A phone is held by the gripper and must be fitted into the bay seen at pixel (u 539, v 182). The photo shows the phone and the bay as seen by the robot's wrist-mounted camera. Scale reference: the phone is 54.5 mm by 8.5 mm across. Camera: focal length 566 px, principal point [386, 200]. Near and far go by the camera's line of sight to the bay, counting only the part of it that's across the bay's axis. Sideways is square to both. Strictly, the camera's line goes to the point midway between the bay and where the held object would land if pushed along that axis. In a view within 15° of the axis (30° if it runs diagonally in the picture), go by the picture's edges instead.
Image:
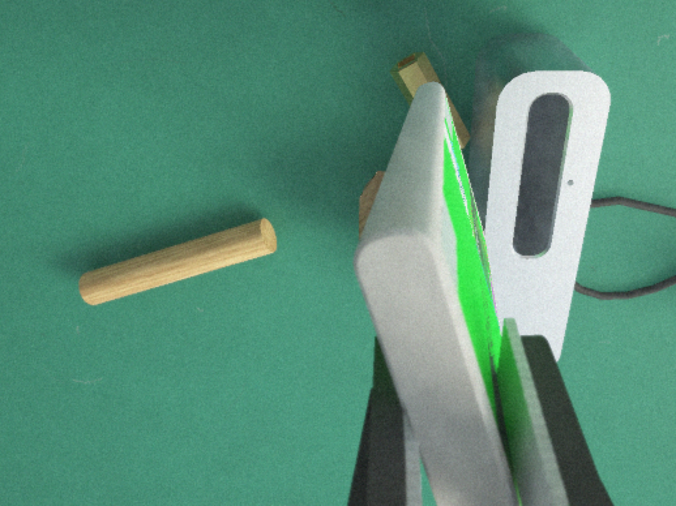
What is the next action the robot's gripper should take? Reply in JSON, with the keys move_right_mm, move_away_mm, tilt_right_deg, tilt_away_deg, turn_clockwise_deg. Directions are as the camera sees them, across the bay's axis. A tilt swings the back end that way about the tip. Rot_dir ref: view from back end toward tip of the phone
{"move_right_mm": 23.8, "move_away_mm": 19.2, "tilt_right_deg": 1, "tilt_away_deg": 12, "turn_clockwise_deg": 17}

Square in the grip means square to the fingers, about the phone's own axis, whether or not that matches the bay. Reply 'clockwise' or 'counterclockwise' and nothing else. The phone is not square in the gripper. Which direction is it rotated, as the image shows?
counterclockwise
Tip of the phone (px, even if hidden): [451, 170]
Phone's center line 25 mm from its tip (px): [452, 197]
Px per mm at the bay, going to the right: 3.2
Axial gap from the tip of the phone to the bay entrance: 8.2 mm
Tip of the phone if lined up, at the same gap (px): [546, 195]
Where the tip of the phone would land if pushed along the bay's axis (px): [449, 159]
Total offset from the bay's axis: 30.6 mm
